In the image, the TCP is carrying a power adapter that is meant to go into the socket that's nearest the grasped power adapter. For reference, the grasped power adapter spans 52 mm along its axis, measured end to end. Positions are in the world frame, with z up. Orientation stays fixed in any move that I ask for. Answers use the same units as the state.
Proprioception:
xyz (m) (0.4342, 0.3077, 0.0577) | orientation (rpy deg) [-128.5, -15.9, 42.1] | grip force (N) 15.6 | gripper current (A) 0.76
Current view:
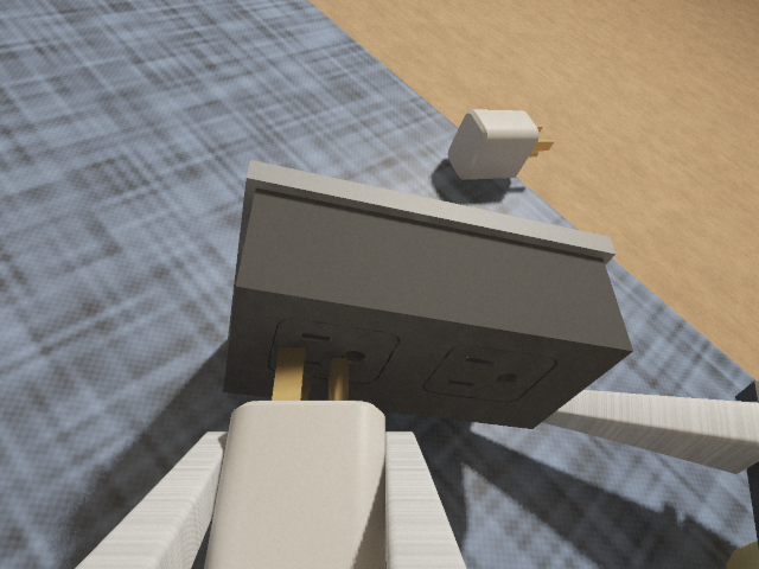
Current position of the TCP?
(0.4342, 0.3077, 0.0577)
